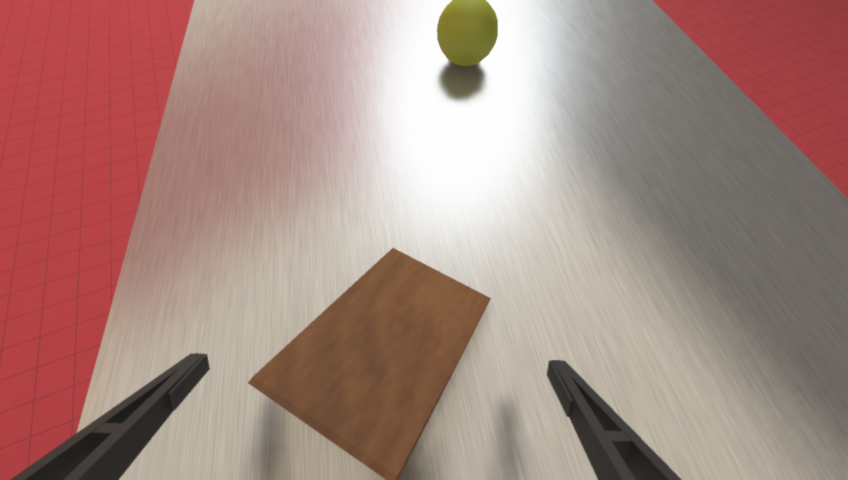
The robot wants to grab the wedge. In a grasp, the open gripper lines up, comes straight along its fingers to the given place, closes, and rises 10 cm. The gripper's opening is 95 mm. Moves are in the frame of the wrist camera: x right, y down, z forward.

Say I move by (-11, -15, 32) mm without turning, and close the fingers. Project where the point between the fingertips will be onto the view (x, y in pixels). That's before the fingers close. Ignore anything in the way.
(359, 295)

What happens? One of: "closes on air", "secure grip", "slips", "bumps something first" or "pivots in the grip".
slips
